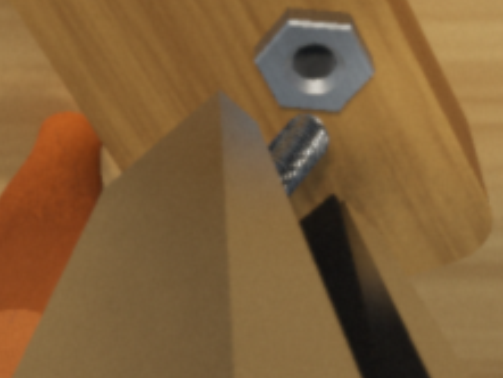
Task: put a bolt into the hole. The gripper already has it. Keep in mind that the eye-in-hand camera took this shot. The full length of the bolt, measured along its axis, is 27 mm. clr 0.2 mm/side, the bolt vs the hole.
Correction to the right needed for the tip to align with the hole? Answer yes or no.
yes
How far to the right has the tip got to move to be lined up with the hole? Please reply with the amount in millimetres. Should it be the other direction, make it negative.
1.3
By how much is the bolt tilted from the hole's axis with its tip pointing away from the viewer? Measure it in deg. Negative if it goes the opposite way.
15
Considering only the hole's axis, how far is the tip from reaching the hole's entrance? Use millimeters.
11.2 mm
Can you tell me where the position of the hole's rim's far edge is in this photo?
(315, 86)
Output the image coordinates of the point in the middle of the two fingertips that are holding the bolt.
(242, 203)
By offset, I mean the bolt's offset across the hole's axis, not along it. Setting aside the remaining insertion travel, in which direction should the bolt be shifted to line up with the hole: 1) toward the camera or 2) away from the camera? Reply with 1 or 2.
1
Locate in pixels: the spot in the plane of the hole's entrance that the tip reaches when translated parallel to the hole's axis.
(305, 76)
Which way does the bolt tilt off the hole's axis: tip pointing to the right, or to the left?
right
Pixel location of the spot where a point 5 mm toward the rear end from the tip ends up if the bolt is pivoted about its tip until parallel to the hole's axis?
(311, 162)
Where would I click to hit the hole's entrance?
(314, 68)
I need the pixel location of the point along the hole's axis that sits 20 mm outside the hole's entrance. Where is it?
(322, 176)
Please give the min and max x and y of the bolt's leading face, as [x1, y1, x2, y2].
[289, 112, 329, 154]
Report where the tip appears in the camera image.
(309, 133)
